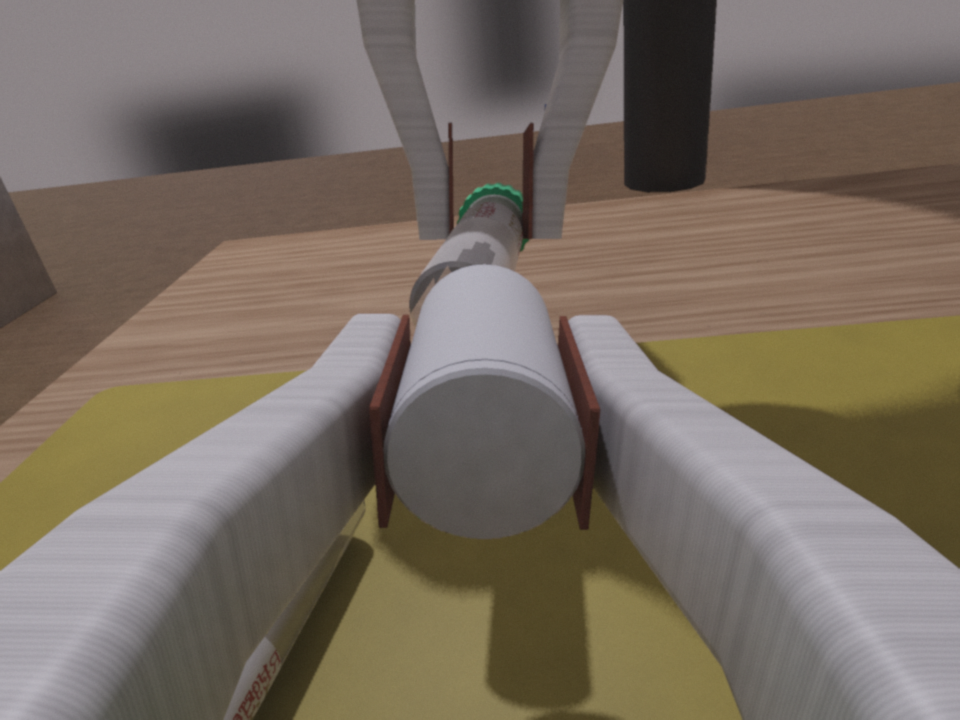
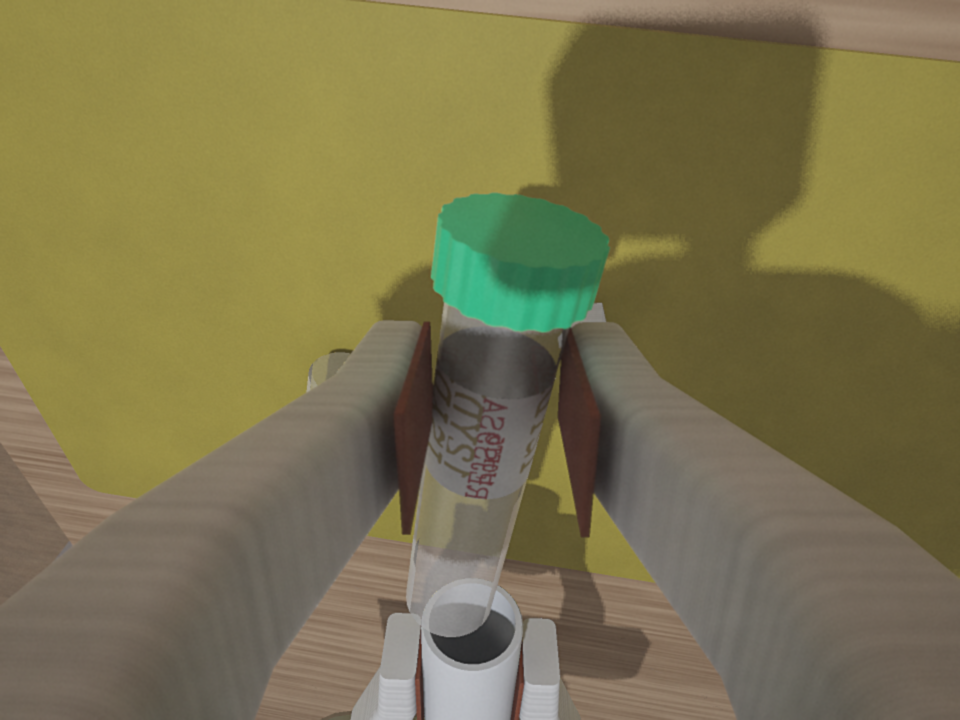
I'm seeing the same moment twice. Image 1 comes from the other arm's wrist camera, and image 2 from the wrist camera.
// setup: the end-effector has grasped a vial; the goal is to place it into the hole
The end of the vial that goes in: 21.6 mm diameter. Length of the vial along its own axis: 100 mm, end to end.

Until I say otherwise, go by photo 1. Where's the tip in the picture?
(456,310)
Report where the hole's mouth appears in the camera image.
(484,327)
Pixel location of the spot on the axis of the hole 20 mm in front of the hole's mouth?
(483,297)
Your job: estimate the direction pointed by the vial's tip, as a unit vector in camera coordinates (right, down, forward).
[-0.11, 0.41, -0.91]
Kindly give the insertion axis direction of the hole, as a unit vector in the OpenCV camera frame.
[-0.01, 0.41, -0.91]
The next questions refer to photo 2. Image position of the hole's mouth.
(472,621)
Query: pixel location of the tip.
(449,597)
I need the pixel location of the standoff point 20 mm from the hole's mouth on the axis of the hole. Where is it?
(474,575)
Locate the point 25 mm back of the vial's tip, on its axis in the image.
(461,534)
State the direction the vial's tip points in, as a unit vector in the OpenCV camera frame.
[-0.15, 0.80, 0.58]
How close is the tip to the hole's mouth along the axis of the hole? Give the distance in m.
0.0104 m
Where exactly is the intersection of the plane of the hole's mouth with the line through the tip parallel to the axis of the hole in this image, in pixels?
(448,621)
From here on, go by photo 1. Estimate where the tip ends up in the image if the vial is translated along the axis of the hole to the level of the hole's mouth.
(453,326)
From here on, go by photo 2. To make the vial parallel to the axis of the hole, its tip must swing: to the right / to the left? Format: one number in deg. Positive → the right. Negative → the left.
6
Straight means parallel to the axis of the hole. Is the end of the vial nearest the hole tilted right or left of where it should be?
left
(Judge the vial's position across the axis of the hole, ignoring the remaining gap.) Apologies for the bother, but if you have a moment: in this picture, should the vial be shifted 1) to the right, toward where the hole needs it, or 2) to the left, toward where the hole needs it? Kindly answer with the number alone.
1
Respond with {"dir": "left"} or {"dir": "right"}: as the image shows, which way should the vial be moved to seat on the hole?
{"dir": "right"}
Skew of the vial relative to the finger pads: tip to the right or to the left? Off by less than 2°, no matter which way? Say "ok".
left
